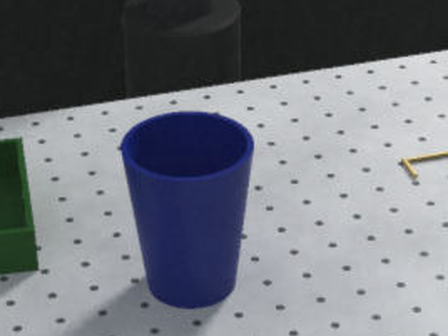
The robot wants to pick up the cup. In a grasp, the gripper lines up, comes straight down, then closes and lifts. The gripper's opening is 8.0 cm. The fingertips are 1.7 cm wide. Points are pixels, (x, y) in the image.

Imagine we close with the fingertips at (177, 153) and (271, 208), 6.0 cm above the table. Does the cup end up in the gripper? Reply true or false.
true
